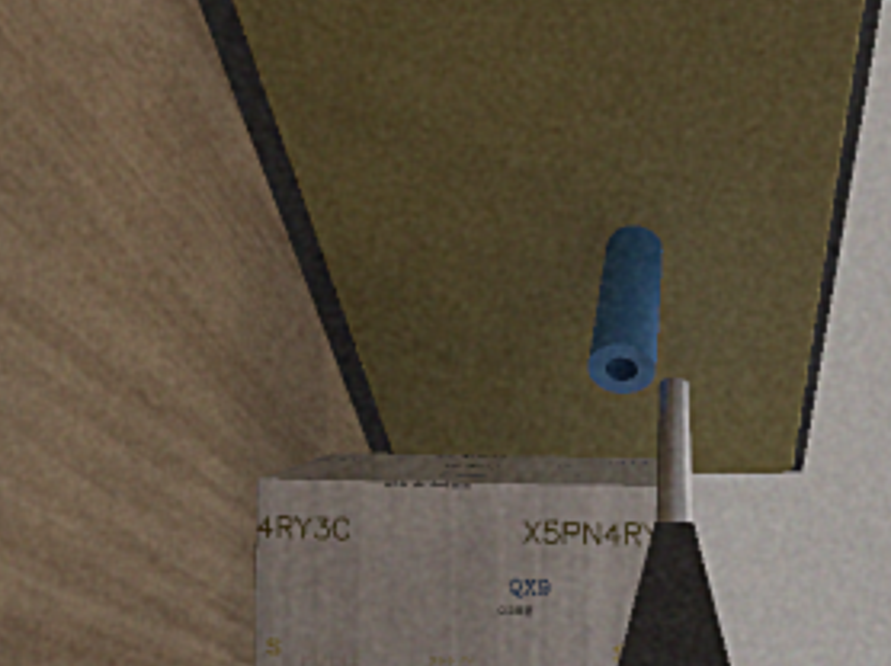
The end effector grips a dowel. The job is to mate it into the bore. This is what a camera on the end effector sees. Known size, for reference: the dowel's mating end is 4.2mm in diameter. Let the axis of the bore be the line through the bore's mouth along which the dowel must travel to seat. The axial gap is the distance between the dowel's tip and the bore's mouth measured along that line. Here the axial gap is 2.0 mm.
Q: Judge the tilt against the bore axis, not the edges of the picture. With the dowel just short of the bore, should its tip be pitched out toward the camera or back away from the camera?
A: Back away from the camera

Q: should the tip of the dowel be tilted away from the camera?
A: yes

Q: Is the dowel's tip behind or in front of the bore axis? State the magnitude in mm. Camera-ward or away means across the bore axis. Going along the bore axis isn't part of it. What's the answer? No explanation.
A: 0.7 mm behind
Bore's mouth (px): (621, 369)
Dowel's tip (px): (673, 387)
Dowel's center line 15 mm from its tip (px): (673, 479)
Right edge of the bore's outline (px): (637, 370)
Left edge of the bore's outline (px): (605, 368)
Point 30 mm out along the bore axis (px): (601, 560)
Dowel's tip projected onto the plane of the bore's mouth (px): (674, 376)
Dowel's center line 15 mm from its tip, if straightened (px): (670, 474)
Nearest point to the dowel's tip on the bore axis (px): (620, 379)
